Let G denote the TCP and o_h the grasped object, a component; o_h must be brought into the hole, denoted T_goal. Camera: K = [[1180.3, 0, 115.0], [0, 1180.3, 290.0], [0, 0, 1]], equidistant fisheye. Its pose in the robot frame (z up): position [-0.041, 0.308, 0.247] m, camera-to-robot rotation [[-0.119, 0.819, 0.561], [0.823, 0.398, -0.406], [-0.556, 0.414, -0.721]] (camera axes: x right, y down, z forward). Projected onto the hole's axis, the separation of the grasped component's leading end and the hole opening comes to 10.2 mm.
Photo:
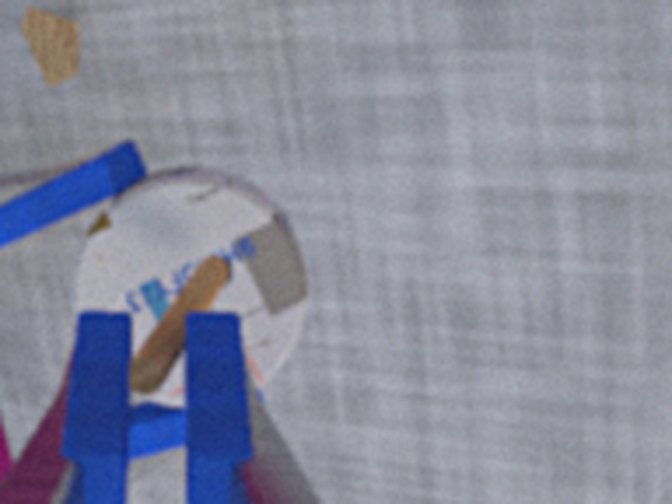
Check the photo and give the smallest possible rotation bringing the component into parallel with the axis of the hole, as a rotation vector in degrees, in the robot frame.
[-8, -8, 0]

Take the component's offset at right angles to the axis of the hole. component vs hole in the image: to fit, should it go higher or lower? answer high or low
low

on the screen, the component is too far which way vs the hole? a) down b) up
b

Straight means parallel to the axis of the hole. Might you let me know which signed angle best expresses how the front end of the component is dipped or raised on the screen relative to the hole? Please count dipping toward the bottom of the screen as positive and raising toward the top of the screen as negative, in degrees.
-6°

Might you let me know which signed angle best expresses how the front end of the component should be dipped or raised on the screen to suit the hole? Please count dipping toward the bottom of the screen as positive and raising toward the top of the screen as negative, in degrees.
+6°

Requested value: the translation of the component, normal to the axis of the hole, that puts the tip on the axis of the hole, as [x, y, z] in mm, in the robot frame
[2.1, 0.8, 0.5]

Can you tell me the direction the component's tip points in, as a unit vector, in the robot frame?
[0.22, -0.27, -0.94]

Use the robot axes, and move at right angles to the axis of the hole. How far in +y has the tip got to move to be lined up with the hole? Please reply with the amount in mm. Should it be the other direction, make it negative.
+0.8

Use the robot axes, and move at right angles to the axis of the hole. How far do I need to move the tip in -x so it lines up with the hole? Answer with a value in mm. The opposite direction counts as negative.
-2.1

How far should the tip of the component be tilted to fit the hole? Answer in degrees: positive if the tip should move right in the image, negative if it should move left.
-9°

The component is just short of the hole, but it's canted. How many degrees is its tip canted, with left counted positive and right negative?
-9°
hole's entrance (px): [216, 272]
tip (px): [213, 271]
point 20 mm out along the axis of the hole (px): [212, 296]
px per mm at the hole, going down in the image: 5.3
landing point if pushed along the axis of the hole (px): [215, 260]
